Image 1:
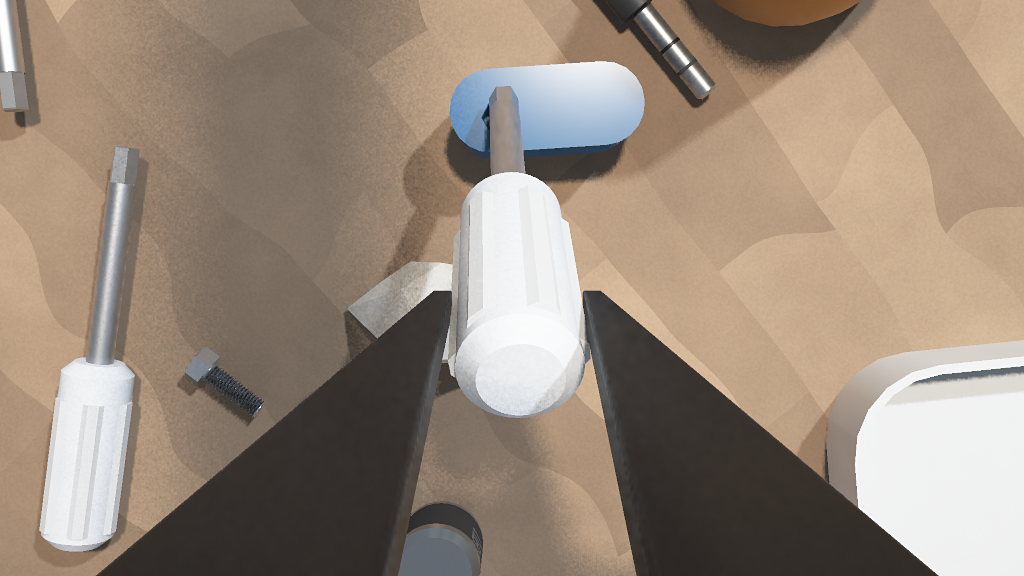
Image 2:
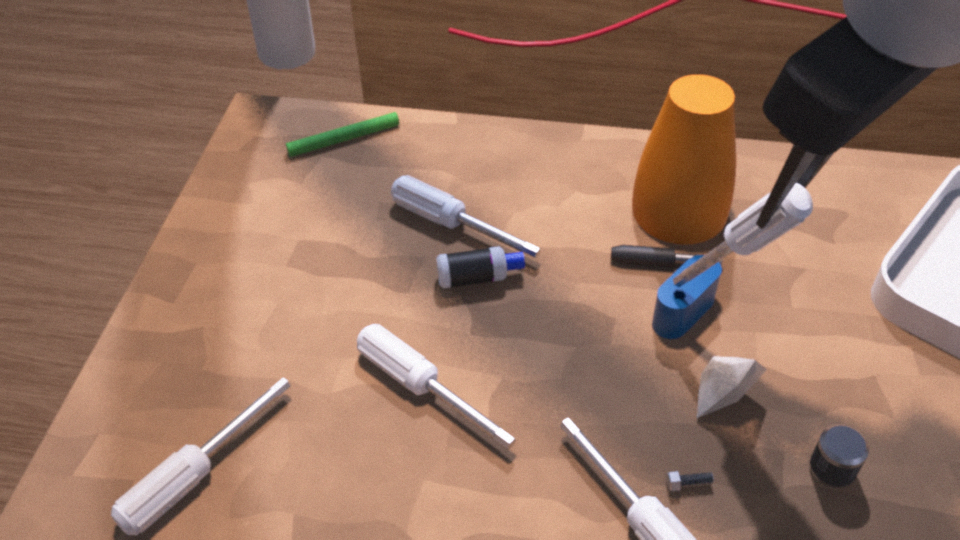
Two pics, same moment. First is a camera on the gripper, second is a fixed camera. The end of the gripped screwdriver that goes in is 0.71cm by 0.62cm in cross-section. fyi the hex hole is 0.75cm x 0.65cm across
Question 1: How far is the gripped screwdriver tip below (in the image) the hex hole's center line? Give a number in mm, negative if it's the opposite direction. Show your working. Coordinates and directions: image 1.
Tip at (503, 97), hex hole at (496, 116)
Gap along the axis ≈ 6.5 mm
Pushed straight in, it lands at (503, 101)
Its miss has a component of 15.9 px up in the image
Scale that way ≈ 4.0 px/mm
Offset = 15.9 / 4.0 = 4.0 mm
=> -4.0
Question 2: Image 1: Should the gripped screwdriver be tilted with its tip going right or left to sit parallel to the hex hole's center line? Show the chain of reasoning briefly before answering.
Tip at (503, 97)
50 mm back along its center line: (509, 187)
If it were straight, that would be at (499, 63)
The difference has a component of 8.9 px right
At about 5.12 px/mm, that's 8.9 / 5.12 = 1.7 mm
Its back end leans asin(1.7 / 50) = 2° that way, so its tip points left
=> Right
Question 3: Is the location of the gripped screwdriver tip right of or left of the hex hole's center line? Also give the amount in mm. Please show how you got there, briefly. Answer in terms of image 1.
Tip at (503, 97), hex hole at (496, 116)
Gap along the axis ≈ 6.5 mm
Pushed straight in, it lands at (503, 101)
Its miss has a component of 7.1 px right
Scale that way ≈ 3.95 px/mm
Offset = 7.1 / 3.95 = 1.8 mm
=> 1.8 mm right
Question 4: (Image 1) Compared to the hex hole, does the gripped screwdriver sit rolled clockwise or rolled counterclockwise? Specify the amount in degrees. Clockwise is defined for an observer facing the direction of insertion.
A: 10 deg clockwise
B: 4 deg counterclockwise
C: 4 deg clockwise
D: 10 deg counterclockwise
C
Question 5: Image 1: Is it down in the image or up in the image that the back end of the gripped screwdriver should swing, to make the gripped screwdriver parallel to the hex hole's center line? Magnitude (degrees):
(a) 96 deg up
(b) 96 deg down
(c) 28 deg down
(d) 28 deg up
d
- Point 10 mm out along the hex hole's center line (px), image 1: (495, 112)
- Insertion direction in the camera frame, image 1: [0.00, -0.08, 1.00]
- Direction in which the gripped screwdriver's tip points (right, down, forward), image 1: [-0.03, -0.53, 0.84]
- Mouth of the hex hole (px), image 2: (679, 294)
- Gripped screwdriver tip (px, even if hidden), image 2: (677, 282)
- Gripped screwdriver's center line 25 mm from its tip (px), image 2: (700, 266)
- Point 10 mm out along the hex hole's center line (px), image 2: (681, 283)
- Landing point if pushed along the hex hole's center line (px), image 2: (676, 289)
